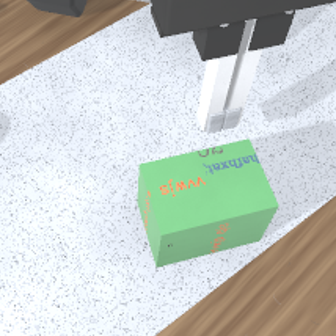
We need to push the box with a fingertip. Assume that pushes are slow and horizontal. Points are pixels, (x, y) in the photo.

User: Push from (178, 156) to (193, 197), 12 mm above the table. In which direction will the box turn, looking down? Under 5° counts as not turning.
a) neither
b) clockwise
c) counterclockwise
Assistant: a
